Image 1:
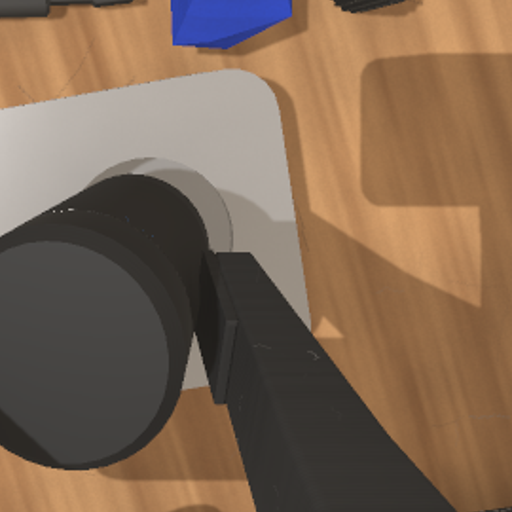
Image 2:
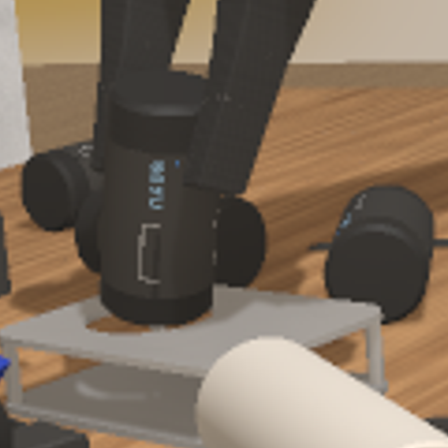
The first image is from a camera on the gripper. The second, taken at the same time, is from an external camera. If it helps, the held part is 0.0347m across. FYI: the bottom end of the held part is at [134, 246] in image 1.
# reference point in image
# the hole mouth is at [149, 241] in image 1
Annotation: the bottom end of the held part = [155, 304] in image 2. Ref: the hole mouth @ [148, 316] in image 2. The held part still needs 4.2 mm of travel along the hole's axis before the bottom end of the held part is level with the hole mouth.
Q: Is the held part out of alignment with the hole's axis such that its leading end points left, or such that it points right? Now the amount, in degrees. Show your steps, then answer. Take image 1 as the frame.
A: Leading end at [134, 246]
50 mm back along its center line: [88, 308]
If it were straight, that would be at [170, 315]
The difference has a component of 80.9 px left
At about 6.13 px/mm, that's 80.9 / 6.13 = 13.2 mm
Its tail end leans asin(13.2 / 50) = 15° that way, so its leading end points right
Answer: 15° right
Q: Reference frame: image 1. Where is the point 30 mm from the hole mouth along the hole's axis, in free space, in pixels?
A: [169, 274]
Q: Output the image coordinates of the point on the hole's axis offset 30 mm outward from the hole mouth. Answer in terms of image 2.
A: [138, 221]
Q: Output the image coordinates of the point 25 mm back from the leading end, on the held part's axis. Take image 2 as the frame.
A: [159, 230]
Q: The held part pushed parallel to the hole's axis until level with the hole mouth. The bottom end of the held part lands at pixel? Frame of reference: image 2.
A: [157, 317]
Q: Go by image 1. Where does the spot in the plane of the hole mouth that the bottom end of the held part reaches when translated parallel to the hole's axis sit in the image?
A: [132, 242]
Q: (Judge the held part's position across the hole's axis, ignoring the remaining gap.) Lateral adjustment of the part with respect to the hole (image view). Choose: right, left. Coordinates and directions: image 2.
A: Left
